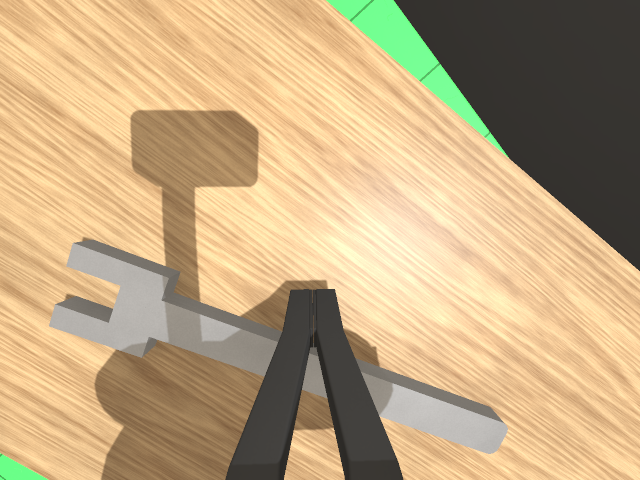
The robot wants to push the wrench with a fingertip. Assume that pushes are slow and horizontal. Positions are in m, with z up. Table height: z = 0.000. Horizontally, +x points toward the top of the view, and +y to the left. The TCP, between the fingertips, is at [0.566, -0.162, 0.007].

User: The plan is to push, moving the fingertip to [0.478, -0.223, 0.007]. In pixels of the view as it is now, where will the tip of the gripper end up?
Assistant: [423, 451]

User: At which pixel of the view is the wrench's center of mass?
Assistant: [277, 354]

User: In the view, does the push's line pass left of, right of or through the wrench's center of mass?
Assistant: Right of it

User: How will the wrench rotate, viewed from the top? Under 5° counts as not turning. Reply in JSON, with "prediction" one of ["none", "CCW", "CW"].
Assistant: {"prediction": "CW"}
